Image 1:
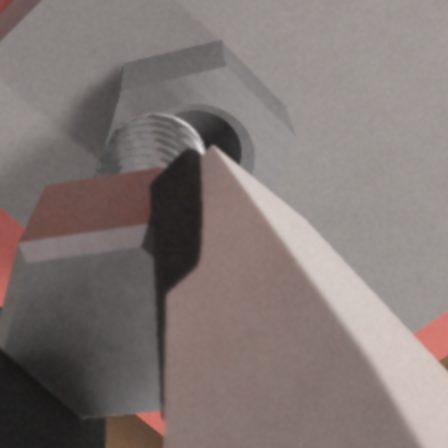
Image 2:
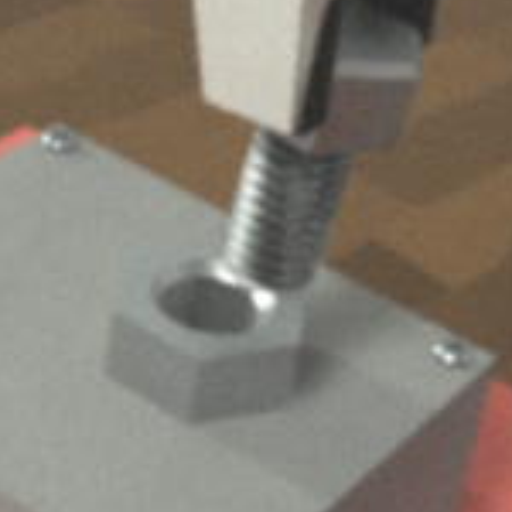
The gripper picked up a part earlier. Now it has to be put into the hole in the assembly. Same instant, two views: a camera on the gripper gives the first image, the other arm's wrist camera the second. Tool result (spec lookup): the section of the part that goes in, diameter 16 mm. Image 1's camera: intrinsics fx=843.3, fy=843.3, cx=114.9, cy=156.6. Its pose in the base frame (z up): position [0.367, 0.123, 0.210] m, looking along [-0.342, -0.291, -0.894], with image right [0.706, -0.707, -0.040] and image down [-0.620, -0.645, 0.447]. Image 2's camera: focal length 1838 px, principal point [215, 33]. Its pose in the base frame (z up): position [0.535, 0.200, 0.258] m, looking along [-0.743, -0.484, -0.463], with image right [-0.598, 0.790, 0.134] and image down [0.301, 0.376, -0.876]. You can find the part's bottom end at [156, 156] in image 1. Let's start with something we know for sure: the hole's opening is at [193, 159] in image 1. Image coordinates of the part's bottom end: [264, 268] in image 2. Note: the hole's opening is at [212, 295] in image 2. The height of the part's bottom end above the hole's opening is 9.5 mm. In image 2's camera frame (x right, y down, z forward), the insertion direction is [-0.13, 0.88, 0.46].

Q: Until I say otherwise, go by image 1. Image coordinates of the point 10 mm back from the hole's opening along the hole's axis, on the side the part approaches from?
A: [196, 188]

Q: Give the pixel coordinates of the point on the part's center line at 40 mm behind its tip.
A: [115, 316]

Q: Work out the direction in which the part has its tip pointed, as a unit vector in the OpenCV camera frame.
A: [0.16, -0.45, 0.88]

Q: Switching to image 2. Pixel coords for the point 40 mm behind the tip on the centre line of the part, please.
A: [335, 47]

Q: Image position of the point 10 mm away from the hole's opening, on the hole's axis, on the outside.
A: [221, 244]

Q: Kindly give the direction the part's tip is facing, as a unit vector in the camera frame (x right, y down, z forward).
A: [-0.25, 0.87, 0.43]

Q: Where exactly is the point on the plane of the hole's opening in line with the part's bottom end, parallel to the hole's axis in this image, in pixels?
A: [256, 316]

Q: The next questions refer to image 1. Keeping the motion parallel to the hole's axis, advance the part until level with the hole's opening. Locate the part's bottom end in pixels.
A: [156, 130]

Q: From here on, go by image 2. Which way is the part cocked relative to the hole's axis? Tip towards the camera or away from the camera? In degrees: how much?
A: towards, 2.4°

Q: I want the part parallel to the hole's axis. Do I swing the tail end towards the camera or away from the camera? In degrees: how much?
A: towards, 2.4°

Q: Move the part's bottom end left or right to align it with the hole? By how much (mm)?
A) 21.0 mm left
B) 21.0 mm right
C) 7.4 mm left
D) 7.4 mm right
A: C

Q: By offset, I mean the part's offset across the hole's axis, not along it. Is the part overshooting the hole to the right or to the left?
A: right

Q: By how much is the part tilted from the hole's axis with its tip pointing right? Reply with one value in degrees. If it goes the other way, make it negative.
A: -6.5

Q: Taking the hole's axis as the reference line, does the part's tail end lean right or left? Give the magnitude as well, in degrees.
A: right, 6.5°

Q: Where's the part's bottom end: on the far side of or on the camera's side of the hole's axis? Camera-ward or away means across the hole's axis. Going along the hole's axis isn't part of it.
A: camera's side

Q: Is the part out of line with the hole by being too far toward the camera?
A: Yes

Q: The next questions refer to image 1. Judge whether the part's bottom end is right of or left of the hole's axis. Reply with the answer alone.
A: left

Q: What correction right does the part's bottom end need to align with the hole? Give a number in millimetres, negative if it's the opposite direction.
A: 5.9
